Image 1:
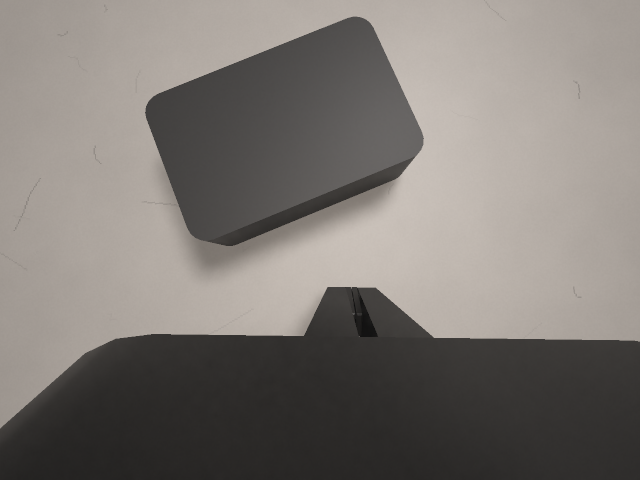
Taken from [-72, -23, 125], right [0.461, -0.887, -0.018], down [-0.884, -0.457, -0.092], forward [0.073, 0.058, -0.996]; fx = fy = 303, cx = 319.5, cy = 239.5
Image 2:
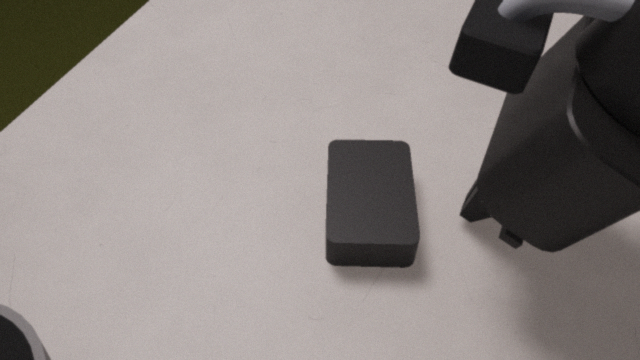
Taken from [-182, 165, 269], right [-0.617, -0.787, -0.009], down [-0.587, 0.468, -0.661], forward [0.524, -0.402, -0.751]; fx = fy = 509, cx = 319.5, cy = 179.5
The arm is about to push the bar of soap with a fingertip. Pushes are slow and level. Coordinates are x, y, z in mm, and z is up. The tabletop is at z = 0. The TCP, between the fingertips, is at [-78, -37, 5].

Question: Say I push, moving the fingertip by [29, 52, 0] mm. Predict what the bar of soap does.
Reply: It slides, and turns clockwise by about 25° (seen from above).

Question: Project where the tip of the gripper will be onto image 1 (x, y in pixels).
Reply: [268, 171]

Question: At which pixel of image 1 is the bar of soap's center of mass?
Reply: [287, 140]

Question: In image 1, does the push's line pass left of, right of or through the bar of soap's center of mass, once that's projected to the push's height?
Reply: Left of it

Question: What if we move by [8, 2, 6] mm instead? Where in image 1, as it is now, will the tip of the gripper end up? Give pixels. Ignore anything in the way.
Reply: [358, 275]
